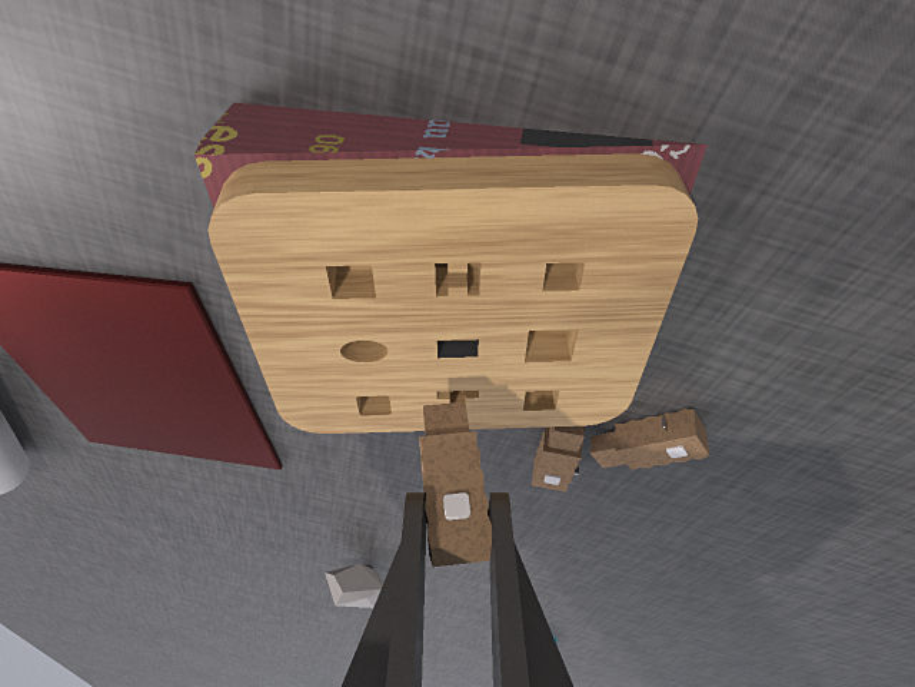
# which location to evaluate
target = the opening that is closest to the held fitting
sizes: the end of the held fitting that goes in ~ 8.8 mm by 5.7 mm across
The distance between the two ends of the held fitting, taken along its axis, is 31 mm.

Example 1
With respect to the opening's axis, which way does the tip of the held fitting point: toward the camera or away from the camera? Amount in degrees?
0°
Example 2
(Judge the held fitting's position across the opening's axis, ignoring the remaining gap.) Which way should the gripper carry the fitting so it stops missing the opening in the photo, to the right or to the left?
It should carry it to the right.
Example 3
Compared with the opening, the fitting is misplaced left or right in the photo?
Left
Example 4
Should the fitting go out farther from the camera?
No
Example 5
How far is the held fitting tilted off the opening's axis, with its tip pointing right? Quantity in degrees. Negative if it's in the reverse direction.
-4
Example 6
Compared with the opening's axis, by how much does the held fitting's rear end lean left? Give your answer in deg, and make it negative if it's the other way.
-4
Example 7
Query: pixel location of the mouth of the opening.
(457, 349)
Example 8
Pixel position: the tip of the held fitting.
(444, 411)
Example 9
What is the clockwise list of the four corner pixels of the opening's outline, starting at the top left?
(436, 340), (478, 339), (478, 357), (437, 358)
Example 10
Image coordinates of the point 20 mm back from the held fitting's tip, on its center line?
(454, 499)
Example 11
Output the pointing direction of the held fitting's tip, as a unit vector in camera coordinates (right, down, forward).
[-0.11, -0.75, 0.65]
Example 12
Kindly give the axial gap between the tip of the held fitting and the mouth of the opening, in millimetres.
14.1
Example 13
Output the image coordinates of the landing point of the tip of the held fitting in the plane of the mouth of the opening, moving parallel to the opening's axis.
(442, 359)
